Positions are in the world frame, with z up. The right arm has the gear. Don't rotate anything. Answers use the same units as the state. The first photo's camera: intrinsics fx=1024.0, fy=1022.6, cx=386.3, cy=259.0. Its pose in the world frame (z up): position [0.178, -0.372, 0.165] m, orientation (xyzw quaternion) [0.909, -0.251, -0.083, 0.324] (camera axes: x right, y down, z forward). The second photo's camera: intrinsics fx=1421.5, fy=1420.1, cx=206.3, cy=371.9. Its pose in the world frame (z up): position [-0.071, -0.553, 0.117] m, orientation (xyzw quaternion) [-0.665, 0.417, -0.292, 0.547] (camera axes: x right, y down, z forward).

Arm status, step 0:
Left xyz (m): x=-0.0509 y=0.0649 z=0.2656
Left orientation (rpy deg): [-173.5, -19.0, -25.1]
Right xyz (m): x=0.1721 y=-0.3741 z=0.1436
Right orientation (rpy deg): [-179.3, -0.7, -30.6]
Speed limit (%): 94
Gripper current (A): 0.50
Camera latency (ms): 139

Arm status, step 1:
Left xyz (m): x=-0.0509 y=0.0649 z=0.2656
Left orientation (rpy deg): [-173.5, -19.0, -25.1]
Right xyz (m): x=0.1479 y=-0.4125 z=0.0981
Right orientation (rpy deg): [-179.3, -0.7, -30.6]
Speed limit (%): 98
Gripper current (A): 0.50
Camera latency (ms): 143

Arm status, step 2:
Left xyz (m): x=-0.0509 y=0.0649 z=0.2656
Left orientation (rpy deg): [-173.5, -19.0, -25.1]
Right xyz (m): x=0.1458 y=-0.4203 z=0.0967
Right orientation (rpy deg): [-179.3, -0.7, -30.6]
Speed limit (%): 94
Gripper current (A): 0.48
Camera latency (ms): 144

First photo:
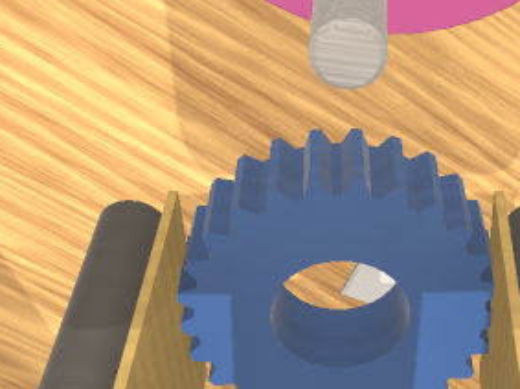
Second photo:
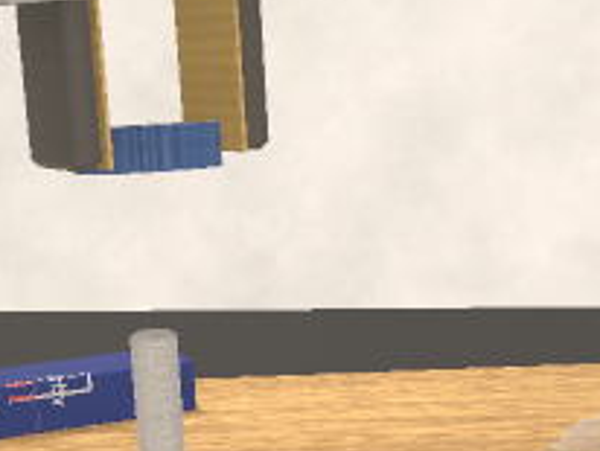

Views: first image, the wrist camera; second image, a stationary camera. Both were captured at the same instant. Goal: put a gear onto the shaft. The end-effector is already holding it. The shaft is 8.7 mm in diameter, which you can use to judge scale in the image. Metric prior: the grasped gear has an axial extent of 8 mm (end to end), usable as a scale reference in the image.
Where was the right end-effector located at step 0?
x=0.1721 y=-0.3741 z=0.1436
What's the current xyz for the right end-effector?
x=0.1458 y=-0.4203 z=0.0967
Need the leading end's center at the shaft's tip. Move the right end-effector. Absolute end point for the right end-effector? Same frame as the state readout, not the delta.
x=0.1479 y=-0.4173 z=0.0663
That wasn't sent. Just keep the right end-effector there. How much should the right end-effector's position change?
x=0.0000 y=0.0000 z=0.0000
